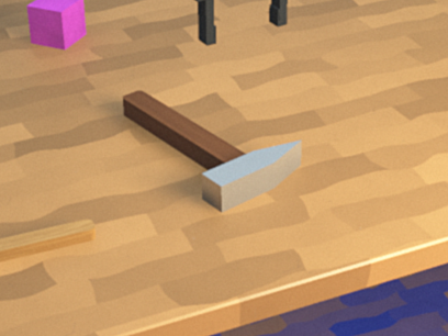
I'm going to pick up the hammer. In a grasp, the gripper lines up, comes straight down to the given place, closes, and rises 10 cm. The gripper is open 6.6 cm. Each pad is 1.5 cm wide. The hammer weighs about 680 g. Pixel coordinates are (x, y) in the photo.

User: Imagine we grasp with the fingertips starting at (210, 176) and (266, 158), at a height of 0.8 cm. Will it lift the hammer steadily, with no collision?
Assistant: Yes
